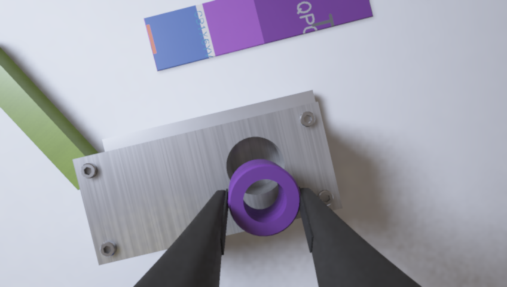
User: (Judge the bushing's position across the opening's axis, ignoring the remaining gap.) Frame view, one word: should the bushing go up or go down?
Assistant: up
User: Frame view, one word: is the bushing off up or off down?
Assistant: down
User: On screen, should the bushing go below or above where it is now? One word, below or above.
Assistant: above
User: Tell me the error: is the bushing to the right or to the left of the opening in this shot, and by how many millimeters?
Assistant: To the right, 1.5 millimeters
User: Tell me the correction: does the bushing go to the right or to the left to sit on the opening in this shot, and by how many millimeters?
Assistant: To the left, 1.5 millimeters
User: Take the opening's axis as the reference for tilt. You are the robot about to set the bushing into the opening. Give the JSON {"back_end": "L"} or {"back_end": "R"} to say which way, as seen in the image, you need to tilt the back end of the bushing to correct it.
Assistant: {"back_end": "L"}
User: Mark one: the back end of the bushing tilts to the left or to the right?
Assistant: right
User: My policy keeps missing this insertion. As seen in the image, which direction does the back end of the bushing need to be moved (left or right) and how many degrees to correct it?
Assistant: Left, 4.2 degrees
